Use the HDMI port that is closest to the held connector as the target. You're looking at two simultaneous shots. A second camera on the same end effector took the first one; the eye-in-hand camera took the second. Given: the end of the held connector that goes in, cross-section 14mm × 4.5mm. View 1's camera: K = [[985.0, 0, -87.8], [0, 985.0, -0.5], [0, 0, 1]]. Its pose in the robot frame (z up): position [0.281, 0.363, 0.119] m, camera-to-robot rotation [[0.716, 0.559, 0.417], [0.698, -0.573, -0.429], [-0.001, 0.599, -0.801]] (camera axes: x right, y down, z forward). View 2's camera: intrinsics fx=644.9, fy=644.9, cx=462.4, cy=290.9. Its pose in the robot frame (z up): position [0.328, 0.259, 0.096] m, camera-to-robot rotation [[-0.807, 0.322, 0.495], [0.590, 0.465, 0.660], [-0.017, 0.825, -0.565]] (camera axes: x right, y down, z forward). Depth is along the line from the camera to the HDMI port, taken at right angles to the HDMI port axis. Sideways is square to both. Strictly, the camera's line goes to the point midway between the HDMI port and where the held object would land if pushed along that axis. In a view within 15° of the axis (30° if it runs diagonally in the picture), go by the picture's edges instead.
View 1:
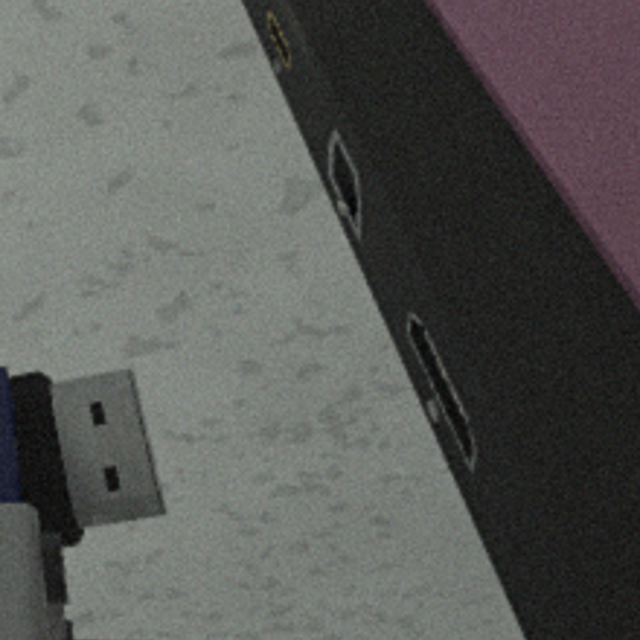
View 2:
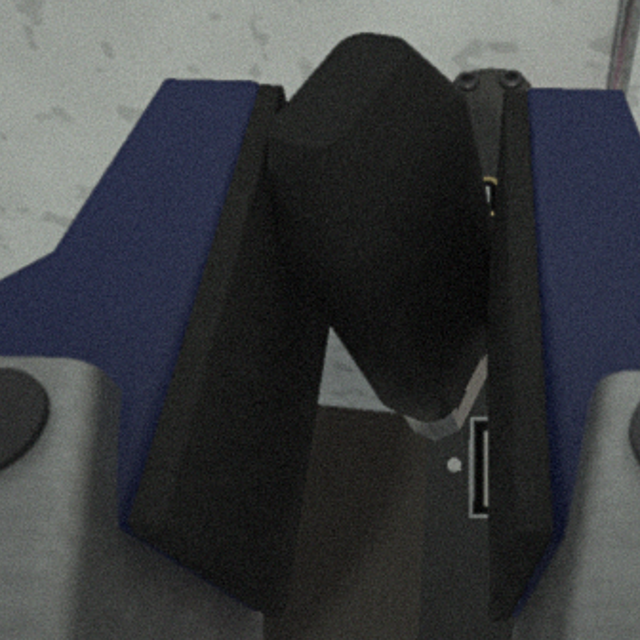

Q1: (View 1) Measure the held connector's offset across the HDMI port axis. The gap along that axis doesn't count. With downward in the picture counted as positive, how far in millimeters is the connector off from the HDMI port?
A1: +2.0 mm
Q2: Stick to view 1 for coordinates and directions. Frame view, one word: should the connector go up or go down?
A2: up
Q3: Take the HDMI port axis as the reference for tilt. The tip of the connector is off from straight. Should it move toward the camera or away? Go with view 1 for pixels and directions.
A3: away
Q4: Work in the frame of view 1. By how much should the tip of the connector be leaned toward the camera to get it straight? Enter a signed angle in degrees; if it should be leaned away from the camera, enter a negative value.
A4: -6°
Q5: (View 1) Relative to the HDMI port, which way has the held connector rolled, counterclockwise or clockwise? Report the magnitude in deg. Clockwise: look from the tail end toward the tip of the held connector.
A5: 25° clockwise
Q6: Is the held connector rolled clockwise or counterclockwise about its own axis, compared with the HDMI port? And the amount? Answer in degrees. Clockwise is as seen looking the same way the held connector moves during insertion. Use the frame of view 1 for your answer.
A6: 25° clockwise
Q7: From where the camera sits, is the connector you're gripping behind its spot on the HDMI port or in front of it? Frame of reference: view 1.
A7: Behind
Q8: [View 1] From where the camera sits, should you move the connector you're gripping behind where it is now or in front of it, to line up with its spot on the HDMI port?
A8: In front
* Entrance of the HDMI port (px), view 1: (440, 382)
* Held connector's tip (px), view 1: (148, 439)
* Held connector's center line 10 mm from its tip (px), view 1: (54, 456)
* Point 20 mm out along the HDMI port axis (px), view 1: (233, 407)
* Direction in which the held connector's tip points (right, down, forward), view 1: [0.94, -0.27, -0.21]
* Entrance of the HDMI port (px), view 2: (489, 465)
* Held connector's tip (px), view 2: (461, 384)
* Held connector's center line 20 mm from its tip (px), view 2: (419, 280)
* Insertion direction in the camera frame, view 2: [0.06, 0.57, 0.82]
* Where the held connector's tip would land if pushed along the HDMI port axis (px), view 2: (474, 472)
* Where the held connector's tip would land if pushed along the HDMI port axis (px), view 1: (442, 404)
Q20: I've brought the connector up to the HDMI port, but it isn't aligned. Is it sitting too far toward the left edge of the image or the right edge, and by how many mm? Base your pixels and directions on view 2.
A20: The left edge, 2.4 mm
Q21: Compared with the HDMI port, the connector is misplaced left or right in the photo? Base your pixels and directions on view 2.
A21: Left
